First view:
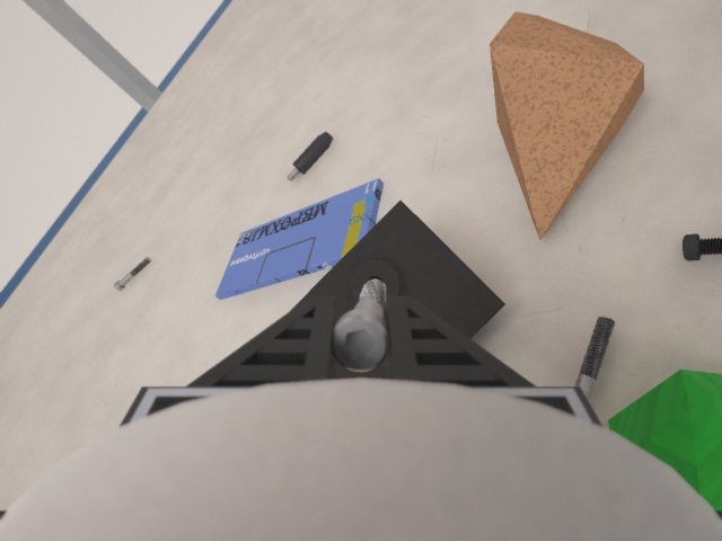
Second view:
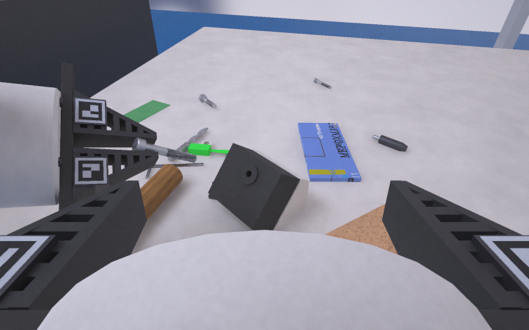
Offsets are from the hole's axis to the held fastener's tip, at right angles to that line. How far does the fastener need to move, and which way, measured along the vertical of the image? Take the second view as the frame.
0.8 mm toward the bottom

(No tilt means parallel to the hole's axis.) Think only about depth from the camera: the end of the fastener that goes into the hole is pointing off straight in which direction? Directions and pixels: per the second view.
Toward the camera

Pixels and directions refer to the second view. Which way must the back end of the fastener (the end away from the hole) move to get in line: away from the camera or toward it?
Toward it

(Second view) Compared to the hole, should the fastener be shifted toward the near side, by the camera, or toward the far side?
Toward the far side, 1.3 mm.

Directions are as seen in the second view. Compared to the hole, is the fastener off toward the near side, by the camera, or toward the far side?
Toward the near side, 1.3 mm.
